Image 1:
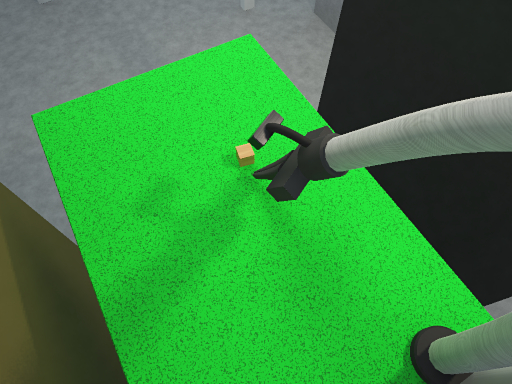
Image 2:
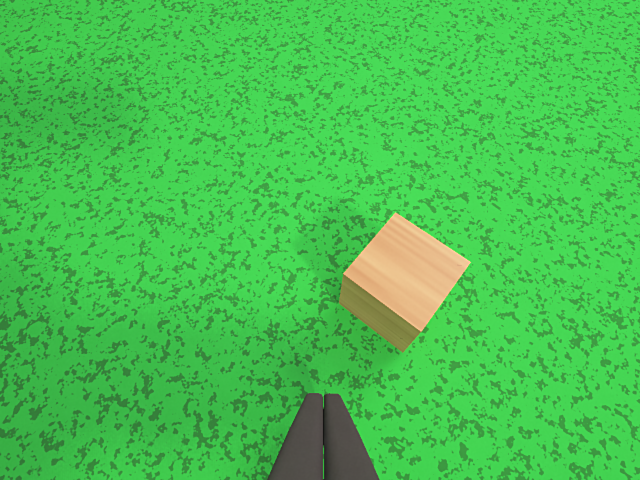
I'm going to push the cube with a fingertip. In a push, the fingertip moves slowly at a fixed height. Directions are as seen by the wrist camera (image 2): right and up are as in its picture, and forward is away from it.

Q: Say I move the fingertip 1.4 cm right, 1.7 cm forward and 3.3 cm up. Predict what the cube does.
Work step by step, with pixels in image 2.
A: The push goes from (322, 407) to (361, 297).
In image 2, it goes mostly up.
The center of mass is at (399, 284).
The push's line passes left of the center of mass.
Pushing up, left of the center of mass, turns it clockwise.
Answer: It slides, and turns clockwise by about 15° (seen from above).
